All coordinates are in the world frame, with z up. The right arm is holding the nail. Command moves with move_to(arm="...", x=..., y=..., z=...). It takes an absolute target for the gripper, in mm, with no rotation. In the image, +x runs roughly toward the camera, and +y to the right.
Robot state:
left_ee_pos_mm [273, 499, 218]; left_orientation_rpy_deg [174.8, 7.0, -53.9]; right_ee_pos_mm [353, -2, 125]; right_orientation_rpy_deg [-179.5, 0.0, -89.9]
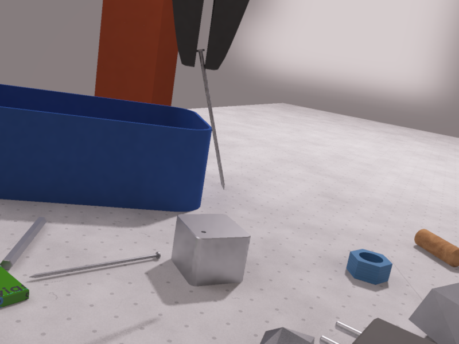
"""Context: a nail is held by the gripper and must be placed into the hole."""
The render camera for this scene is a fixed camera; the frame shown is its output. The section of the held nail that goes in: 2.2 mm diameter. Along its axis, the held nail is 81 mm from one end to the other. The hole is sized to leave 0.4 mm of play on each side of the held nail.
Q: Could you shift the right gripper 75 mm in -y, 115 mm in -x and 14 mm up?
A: move_to(arm="right", x=238, y=-77, z=139)
